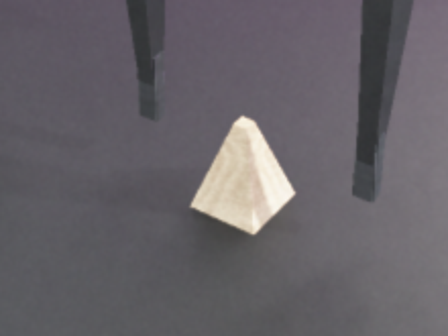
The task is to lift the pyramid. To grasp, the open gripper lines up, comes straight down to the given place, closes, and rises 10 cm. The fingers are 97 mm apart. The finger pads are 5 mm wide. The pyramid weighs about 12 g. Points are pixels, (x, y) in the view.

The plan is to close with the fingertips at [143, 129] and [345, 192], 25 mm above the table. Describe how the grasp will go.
It's held firmly, and lifts cleanly.
